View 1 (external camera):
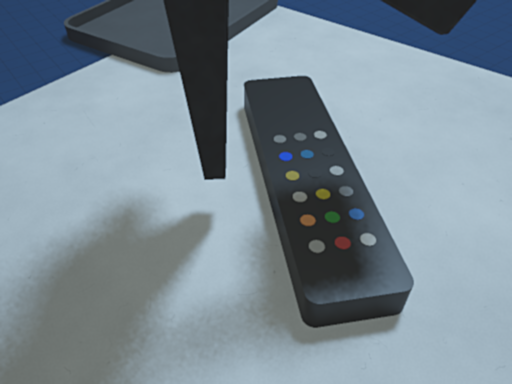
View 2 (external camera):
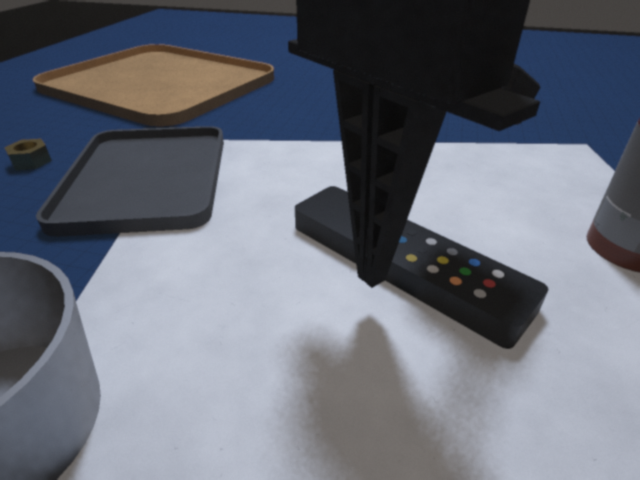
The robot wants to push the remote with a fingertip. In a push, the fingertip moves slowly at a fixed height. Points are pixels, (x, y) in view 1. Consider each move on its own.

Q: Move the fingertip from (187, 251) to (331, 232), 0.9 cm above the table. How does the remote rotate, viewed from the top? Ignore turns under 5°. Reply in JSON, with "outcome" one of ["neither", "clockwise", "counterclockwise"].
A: {"outcome": "counterclockwise"}

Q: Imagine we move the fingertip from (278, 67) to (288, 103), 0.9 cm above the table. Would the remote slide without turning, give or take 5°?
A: Yes

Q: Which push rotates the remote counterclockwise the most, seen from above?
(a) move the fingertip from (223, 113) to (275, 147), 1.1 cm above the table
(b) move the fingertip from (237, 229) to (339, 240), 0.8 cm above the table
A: (b)
